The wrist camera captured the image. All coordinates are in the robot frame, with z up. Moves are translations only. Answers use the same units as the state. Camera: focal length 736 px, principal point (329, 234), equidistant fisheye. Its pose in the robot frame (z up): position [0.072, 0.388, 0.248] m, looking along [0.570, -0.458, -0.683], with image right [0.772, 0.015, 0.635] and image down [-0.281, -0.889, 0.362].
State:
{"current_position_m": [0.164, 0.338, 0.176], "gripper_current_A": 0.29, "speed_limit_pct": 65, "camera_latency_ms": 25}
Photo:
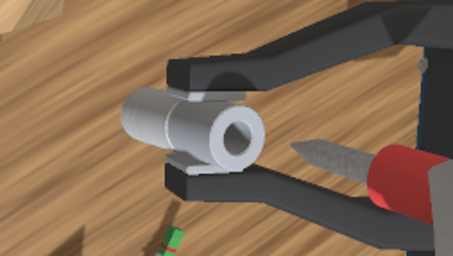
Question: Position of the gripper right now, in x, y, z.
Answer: [0.164, 0.338, 0.176]
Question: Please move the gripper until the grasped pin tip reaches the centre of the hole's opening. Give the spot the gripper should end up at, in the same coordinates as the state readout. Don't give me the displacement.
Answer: [0.162, 0.335, 0.158]
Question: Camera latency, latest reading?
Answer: 25 ms
